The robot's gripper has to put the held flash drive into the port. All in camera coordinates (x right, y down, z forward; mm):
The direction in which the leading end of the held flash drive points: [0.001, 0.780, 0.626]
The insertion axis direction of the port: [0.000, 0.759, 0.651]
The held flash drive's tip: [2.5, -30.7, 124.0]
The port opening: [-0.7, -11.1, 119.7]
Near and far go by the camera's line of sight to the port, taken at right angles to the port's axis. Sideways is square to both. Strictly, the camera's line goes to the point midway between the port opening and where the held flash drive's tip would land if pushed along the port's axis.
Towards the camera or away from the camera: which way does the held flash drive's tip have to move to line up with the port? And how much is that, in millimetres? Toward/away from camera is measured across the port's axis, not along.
Towards, 16 mm
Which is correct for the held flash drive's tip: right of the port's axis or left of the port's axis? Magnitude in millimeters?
Right, 3 mm
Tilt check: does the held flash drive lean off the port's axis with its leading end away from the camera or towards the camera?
Towards
